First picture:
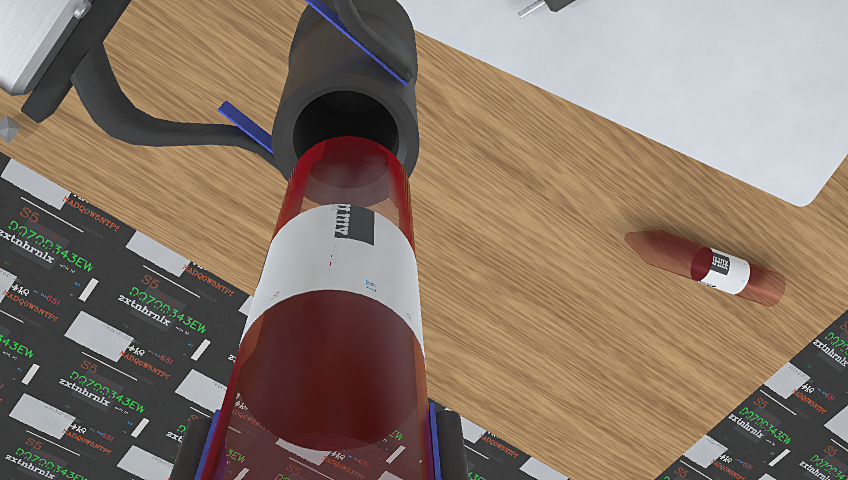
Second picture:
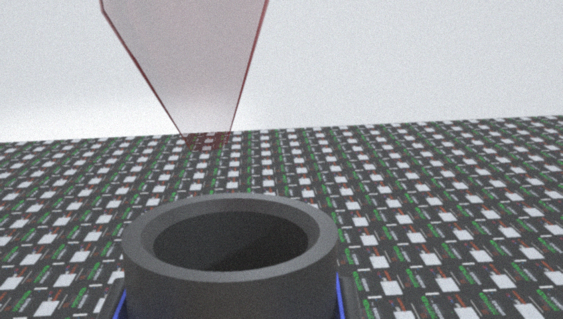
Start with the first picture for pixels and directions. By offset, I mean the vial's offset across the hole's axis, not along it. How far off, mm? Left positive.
-2.0 mm

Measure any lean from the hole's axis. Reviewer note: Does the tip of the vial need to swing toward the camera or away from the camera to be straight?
The tip needs to swing 6.5° toward the camera.

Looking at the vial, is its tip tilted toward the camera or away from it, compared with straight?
away

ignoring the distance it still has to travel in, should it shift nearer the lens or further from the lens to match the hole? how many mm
further from the lens, 2.9 mm

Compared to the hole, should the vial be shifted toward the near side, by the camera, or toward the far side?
Toward the far side, 2.9 mm.
